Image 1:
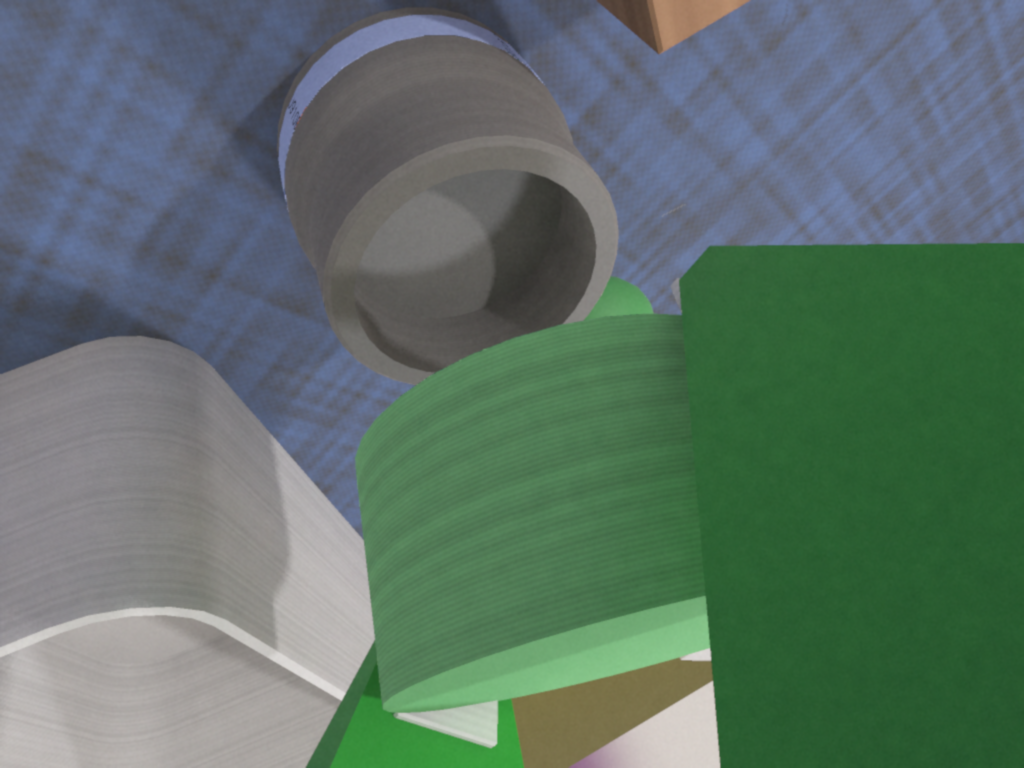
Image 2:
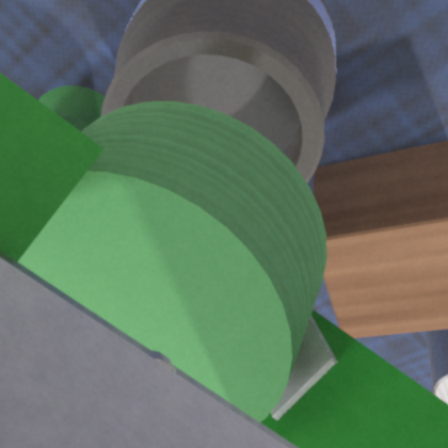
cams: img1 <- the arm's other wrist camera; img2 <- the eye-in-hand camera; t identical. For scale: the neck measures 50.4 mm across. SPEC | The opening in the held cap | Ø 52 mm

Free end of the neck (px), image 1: (480, 284)
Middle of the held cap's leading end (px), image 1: (562, 437)
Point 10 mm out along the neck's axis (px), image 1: (499, 323)
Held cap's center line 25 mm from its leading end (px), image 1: (617, 626)
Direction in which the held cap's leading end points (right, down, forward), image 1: [-0.22, -0.85, 0.48]
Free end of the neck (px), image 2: (207, 140)
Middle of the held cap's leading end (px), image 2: (180, 236)
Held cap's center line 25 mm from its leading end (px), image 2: (129, 311)
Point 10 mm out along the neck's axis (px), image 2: (201, 164)
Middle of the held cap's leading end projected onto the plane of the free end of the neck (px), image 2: (202, 145)
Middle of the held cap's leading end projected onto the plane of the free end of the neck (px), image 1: (489, 287)

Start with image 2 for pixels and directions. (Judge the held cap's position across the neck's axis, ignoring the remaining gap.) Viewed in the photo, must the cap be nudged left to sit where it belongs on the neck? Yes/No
No

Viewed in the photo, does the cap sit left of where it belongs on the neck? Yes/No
Yes

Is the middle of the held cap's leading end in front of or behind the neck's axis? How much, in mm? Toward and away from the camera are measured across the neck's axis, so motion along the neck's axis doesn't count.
Behind, 1.5 mm

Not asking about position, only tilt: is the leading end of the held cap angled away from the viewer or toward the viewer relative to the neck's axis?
Away

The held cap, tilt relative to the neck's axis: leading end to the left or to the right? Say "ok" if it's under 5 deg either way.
Right

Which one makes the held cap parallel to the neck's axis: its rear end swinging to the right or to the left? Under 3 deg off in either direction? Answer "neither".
Right

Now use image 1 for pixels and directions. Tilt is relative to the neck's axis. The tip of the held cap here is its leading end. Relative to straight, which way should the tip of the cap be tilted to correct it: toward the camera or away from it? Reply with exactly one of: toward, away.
away

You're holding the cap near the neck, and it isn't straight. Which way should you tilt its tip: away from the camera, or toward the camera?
away

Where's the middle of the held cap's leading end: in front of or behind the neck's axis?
Behind

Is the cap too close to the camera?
No.
